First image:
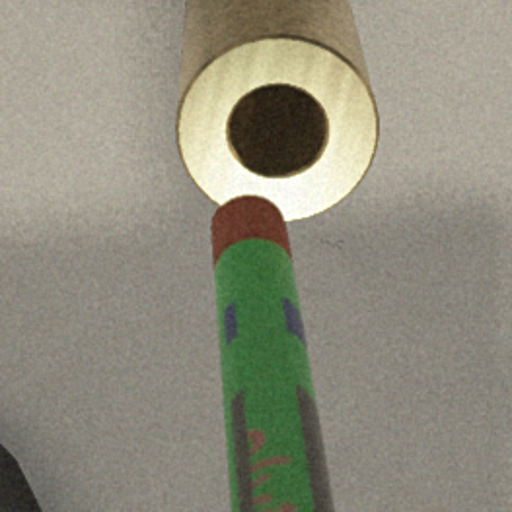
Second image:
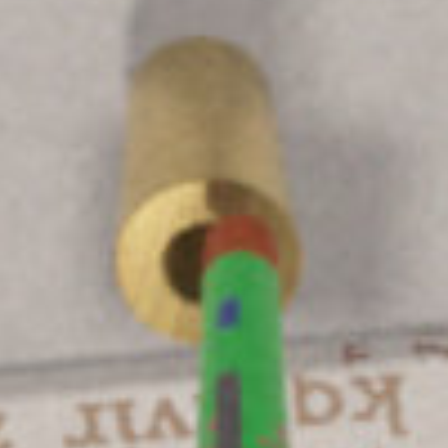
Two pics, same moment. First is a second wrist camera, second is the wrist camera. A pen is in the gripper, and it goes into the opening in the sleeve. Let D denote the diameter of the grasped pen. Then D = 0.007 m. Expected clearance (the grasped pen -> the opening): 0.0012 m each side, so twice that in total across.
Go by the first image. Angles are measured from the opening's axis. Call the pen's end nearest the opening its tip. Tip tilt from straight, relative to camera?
2° toward the camera.

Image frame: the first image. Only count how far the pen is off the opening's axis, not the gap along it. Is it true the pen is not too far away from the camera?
No

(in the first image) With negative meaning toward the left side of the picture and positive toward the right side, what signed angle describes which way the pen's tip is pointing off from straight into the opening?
-2°

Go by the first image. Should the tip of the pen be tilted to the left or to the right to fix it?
The tip should be tilted to the right.

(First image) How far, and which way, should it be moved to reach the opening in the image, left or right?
3 mm right

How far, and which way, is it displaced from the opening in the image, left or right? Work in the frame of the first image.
3 mm left
